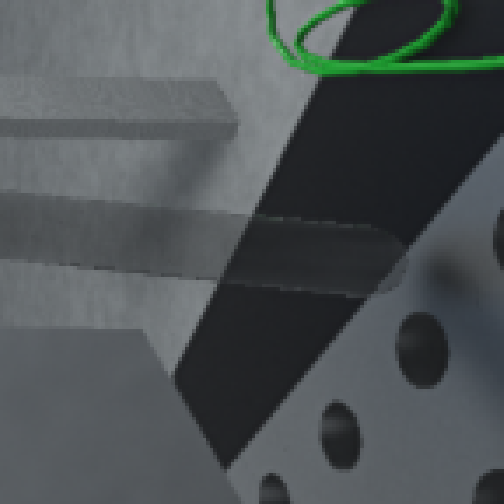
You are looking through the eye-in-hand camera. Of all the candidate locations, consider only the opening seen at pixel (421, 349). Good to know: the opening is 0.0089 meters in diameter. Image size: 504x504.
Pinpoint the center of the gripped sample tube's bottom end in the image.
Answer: (401, 265)
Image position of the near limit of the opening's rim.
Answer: (449, 352)
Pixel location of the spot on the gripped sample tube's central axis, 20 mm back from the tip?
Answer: (222, 246)
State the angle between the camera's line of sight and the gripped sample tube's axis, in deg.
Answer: 61
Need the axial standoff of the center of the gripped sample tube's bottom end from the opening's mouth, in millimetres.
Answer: 1.9
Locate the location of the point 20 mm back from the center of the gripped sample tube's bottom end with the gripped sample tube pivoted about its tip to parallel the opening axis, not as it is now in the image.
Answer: (227, 262)
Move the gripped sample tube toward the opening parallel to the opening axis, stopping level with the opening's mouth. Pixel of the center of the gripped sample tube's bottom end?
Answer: (418, 265)
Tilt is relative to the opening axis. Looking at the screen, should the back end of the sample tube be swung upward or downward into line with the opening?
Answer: downward
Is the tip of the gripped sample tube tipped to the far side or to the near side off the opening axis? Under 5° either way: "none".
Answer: none
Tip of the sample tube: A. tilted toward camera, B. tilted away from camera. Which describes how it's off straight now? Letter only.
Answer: A
